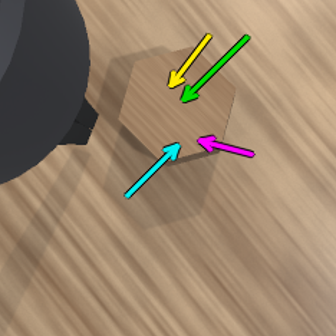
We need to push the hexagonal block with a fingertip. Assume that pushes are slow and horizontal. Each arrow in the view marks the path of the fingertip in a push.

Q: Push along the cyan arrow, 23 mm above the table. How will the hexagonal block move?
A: It slides, and turns counterclockwise by about 20° (seen from above).
